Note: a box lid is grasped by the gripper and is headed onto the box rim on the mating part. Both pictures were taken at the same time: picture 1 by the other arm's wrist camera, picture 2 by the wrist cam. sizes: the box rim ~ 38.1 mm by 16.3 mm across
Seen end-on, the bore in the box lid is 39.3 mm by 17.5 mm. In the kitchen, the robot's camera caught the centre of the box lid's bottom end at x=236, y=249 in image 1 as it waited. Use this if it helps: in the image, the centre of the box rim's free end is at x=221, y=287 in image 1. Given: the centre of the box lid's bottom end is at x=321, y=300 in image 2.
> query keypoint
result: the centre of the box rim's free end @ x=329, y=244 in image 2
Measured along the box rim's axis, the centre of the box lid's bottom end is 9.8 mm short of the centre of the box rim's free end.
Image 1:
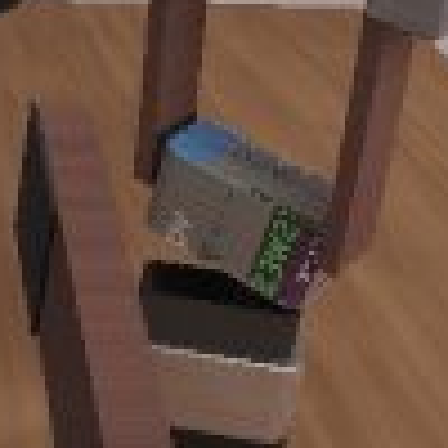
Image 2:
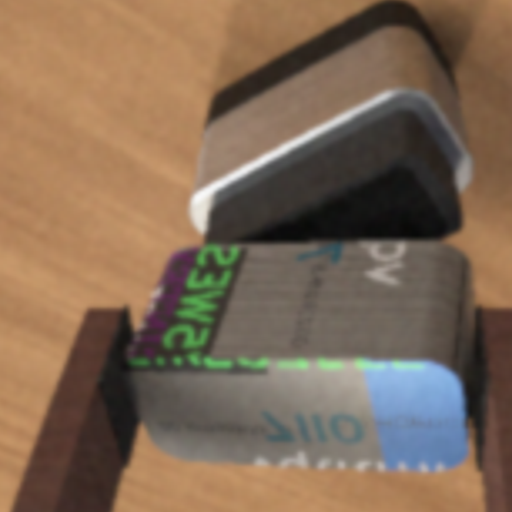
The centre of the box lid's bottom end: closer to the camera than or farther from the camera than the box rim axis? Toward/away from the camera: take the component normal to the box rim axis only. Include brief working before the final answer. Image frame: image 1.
Image 1: leading end at x=236, y=249, box rim at x=221, y=287
Image 2: leading end at x=321, y=300, box rim at x=329, y=244
Let g be the gap along the axis, d the offset away from image 1's camera, and s the offset to the right in image 1
s ≈ 1.9 mm
In image 1 it looks 9.0 mm out along the axis: 0.87 g + 0.49 d = 9.0
In image 2 it looks -1.1 mm across the axis (right is positive): 0.53 d - 0.85 s = -1.1
Solving: g = 9.8 mm, d = 1.0 mm
=> Farther
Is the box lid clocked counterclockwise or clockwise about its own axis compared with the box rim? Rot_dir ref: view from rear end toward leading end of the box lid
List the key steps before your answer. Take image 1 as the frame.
Across its leading end, its midline runs from x=159, y=206 to x=316, y=294
Matched to the box rim, that would run from x=147, y=222 to x=324, y=276
So it's rolled about 22° clockwise
=> Clockwise
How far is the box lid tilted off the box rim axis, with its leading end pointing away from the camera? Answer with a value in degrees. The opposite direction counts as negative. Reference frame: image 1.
5
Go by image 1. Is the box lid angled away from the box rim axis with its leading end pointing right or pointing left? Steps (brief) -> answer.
Leading end at x=236, y=249
20 mm back along its center line: x=262, y=176
If it were straight, that would be at x=249, y=170
The difference has a component of 14.0 px right
At about 4.48 px/mm, that's 14.0 / 4.48 = 3.1 mm
Its rear end leans asin(3.1 / 20) = 9° that way, so its leading end points left
=> Left
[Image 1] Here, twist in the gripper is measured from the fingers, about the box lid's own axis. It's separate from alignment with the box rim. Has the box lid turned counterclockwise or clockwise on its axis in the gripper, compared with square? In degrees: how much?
Counterclockwise, 7°
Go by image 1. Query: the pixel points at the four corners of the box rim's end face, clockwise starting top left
x=146, y=258, x=303, y=282, x=301, y=317, x=136, y=291
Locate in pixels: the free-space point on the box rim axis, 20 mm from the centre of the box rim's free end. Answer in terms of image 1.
x=234, y=210
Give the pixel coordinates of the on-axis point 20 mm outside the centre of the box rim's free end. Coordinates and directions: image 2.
x=330, y=344
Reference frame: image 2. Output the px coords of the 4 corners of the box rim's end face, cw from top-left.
x=193, y=262, x=416, y=148, x=470, y=227, x=256, y=326
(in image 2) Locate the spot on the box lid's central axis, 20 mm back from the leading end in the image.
x=293, y=411
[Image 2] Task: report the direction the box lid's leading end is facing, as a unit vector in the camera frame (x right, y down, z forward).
[0.11, -0.69, 0.72]
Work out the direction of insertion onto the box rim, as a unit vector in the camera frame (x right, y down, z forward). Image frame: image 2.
[-0.08, -0.69, 0.72]
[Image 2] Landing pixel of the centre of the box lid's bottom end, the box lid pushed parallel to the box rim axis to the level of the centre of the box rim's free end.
x=321, y=253
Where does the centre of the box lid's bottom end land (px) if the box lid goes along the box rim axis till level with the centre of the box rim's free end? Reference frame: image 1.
x=230, y=286
